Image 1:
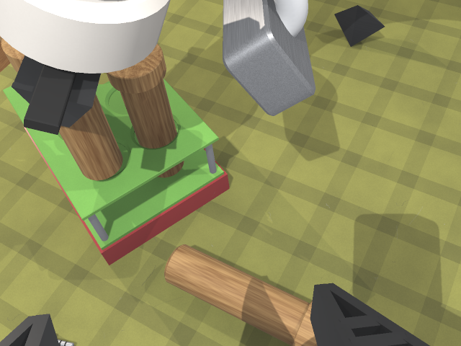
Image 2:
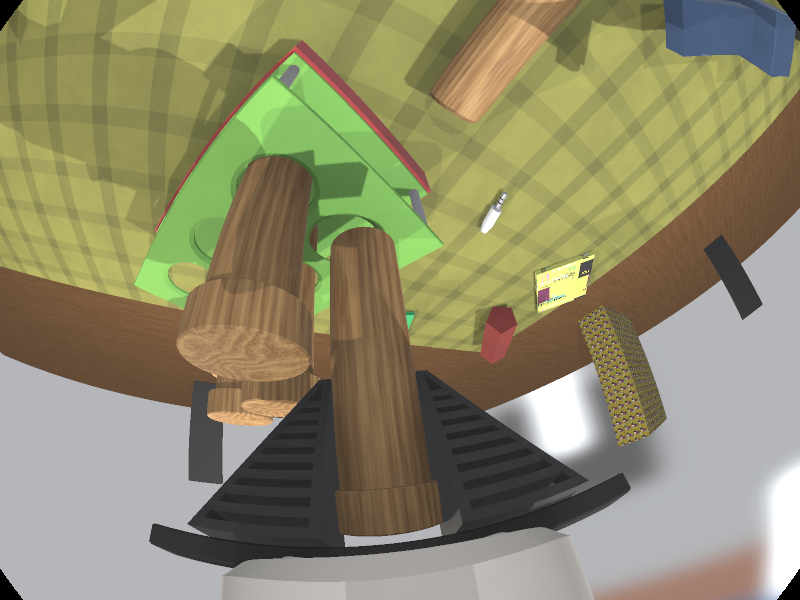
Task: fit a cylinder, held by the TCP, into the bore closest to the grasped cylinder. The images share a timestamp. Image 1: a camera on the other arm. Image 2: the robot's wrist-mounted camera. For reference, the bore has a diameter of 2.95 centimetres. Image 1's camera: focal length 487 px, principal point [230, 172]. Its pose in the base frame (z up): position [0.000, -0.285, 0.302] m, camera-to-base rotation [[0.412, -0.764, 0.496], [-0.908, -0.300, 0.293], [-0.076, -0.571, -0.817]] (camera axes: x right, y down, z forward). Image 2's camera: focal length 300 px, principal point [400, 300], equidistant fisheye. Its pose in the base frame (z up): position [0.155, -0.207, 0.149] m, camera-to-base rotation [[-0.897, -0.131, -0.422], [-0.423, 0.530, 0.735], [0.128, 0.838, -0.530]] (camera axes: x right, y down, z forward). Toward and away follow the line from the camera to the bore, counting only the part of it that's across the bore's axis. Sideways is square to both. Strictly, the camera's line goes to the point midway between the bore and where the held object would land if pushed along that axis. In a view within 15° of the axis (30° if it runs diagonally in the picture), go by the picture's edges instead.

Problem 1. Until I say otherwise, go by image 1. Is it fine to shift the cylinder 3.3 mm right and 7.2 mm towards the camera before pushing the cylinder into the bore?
Not yet. That move goes the wrong way. Move the cylinder 3.3 mm right and 7.2 mm away from the camera. Then slide it straight in.
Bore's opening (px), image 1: [105, 158]
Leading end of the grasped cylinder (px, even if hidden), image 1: [102, 164]
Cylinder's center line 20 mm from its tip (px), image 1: [92, 144]
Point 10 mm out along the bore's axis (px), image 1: [100, 148]
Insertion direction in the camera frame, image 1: [0.08, 0.57, 0.82]
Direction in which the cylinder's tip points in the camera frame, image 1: [0.08, 0.57, 0.82]
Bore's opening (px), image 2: [343, 243]
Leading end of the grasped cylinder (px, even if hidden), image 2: [362, 246]
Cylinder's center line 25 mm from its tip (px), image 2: [366, 297]
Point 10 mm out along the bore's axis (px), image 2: [343, 261]
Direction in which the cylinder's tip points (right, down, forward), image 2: [-0.13, -0.84, 0.53]
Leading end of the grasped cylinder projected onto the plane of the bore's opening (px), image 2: [362, 240]
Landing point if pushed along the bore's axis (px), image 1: [104, 168]
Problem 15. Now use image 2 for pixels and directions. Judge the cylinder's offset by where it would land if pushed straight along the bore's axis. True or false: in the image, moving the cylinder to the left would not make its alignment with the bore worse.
True
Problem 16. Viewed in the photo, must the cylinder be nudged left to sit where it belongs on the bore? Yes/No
Yes
